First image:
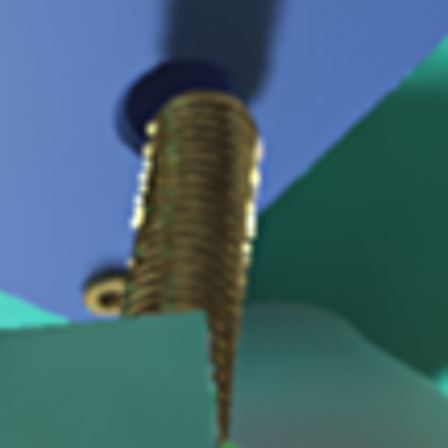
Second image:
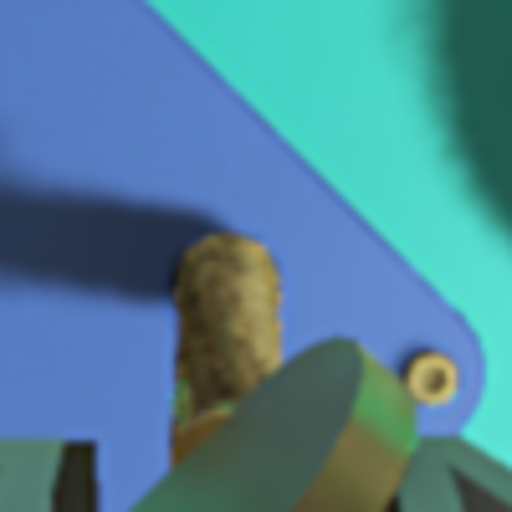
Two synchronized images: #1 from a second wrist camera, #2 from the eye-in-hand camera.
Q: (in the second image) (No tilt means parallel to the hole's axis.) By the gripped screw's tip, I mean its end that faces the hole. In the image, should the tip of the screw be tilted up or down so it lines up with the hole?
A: down
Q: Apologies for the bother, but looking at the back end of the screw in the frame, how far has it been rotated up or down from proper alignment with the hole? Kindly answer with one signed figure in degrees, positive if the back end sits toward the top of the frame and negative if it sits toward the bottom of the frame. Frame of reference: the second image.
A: -12.6°
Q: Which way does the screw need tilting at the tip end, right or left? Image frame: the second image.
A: Left
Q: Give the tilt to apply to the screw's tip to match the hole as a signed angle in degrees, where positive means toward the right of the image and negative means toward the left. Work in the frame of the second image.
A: -6.8°
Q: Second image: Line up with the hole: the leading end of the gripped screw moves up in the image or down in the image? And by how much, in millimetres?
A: Down, 1.5 mm
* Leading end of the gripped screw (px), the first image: [206, 133]
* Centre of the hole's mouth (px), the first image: [181, 112]
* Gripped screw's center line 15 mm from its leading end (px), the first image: [186, 271]
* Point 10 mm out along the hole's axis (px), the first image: [200, 209]
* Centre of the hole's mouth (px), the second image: [221, 290]
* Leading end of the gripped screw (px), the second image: [228, 277]
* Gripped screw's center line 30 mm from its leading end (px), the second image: [229, 458]
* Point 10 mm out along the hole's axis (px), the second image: [237, 315]
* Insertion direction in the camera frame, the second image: [-0.14, -0.08, 0.99]
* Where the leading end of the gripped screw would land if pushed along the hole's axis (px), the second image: [224, 271]
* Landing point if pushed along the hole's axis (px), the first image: [201, 111]
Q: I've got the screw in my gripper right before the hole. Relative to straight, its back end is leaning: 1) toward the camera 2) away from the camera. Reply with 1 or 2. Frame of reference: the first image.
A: 1
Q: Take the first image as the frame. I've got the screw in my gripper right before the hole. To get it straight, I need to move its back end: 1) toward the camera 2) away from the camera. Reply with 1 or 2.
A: 2
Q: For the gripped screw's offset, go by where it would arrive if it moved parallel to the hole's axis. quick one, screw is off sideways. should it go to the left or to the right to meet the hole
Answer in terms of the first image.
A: to the left
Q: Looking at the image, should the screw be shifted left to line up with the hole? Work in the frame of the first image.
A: Yes
